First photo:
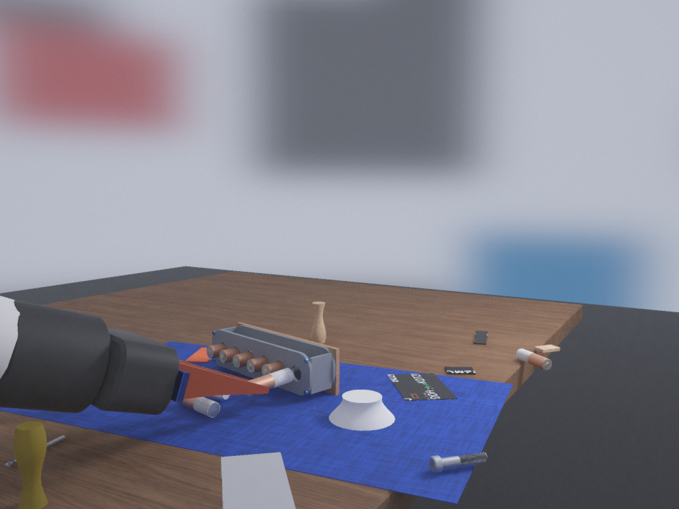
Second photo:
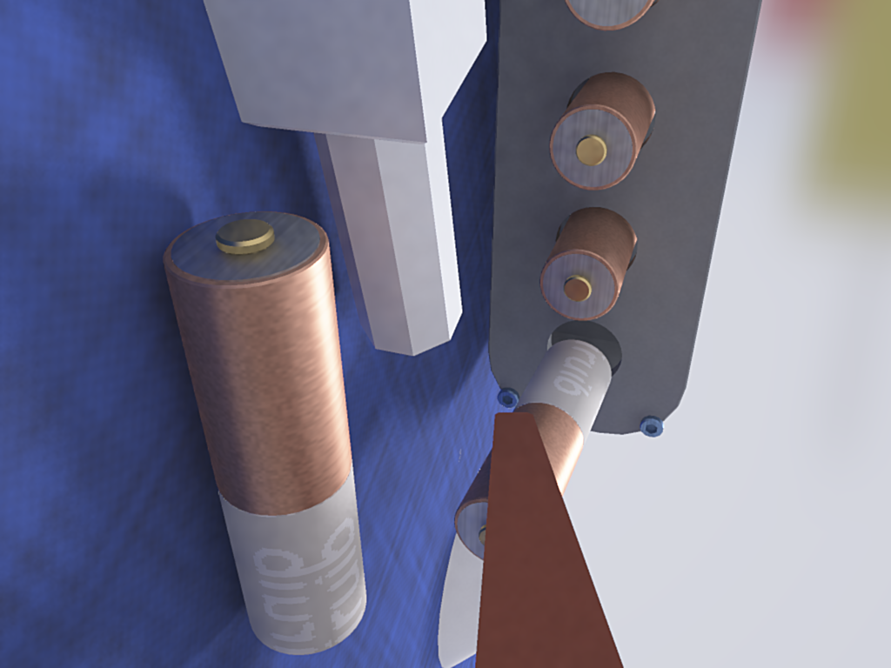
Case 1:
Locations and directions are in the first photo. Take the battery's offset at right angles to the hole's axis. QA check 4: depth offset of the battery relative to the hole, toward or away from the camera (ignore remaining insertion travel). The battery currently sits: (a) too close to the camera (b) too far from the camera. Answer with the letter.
b

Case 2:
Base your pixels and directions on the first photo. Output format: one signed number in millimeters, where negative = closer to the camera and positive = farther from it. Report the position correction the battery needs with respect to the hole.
-1

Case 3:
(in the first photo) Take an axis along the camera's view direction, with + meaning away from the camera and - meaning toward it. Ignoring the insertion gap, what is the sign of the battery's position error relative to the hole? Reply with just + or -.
+

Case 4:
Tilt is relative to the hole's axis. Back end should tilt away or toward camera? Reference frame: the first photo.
toward

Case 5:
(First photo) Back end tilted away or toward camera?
away

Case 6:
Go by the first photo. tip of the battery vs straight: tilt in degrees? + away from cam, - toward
-2°

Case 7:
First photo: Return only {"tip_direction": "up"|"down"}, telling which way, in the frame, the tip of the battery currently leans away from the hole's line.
{"tip_direction": "up"}

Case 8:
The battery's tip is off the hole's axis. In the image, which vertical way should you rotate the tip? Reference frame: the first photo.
Down

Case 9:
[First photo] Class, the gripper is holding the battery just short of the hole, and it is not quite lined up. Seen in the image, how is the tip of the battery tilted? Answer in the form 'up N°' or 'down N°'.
up 3°
